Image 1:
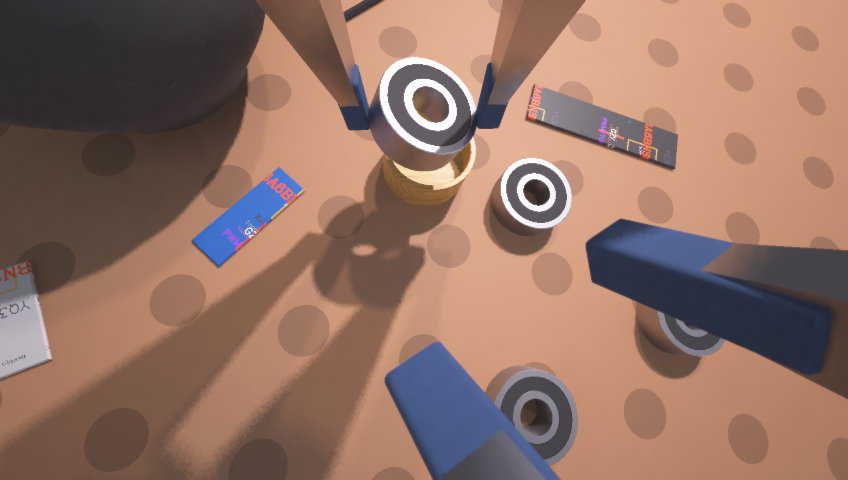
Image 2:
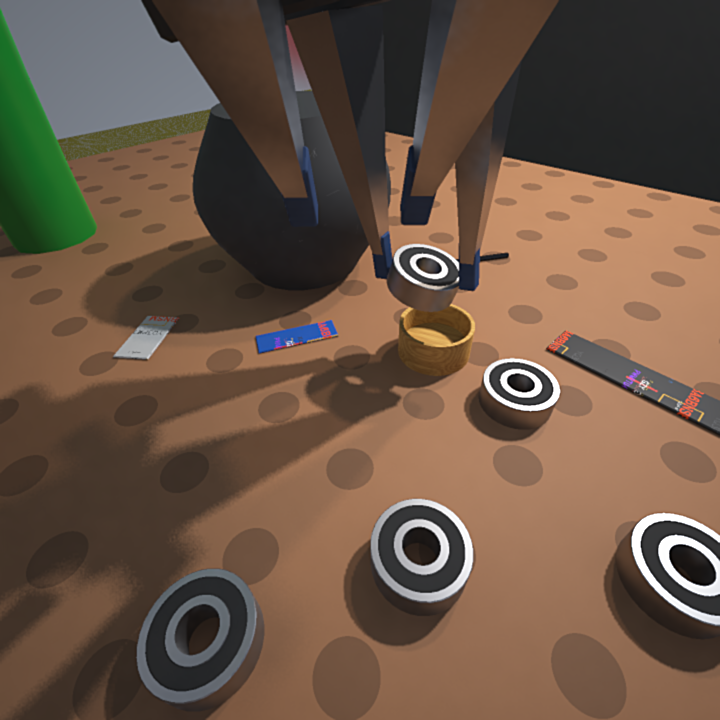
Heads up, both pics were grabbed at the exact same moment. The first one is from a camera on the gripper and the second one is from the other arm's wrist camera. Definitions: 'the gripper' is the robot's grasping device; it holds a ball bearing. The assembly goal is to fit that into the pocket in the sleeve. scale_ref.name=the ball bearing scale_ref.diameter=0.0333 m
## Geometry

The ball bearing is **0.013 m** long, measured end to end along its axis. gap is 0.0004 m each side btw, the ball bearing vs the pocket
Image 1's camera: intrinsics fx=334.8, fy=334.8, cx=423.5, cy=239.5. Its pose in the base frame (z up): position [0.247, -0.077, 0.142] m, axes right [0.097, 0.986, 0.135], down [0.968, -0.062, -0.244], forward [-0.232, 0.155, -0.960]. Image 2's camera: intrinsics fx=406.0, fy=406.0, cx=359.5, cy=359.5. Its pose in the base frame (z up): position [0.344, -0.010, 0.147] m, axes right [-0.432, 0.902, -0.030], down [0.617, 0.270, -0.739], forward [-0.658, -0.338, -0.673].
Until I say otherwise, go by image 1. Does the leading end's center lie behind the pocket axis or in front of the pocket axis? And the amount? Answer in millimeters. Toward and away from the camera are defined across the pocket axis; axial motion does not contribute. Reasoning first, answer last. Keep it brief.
Image 1: leading end at [416, 126], pocket at [430, 146]
Image 2: leading end at [420, 287], pocket at [436, 322]
Let g be the gap along the axis, d the offset away from image 1's camera, and s the offset to the right in image 1
s ≈ -7.0 mm
In image 1 it looks 4.8 mm out along the axis: 0.52 g + 0.86 d + 0.04 s = 4.8
In image 2 it looks 15.9 mm out along the axis: 0.8 g + 0.51 d - 0.31 s = 15.9
Solving: g = 21.8 mm, d = -7.3 mm
=> 7.3 mm in front
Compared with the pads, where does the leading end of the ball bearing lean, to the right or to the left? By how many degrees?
23° left
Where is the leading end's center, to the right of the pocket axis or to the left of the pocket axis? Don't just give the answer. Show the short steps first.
Leading end at [416, 126], pocket at [430, 146]
Gap along the axis ≈ 21.7 mm
Pushed straight in, it lands at [410, 157]
Its miss has a component of 17.2 px to the left
Scale that way ≈ 2.45 px/mm
Offset = 17.2 / 2.45 = 7.0 mm
=> left
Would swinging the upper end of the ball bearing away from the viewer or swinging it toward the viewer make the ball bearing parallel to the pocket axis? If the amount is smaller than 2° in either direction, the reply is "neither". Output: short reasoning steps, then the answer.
Leading end at [416, 126]
10 mm back along its center line: [427, 109]
If it were straight, that would be at [419, 108]
The difference has a component of 1.7 px away from the viewer
At about 2.73 px/mm, that's 1.7 / 2.73 = 0.6 mm
Its upper end leans asin(0.6 / 10) = 3° that way, so its leading end points toward the viewer
=> toward
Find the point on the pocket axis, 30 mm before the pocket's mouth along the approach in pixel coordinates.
[444, 99]
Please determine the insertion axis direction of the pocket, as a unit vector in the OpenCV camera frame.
[-0.14, 0.24, 0.96]
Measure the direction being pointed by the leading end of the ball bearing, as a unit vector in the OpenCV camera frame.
[-0.39, 0.23, 0.89]
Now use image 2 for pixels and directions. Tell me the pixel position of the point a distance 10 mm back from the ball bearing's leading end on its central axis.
[426, 270]
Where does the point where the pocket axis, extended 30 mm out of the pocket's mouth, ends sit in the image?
[443, 271]
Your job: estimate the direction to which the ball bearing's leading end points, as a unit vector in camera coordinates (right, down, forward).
[-0.19, 0.63, 0.75]
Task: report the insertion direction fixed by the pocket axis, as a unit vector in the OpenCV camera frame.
[0.03, 0.74, 0.67]
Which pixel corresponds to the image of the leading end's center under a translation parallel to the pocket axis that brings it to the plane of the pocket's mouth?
[417, 323]
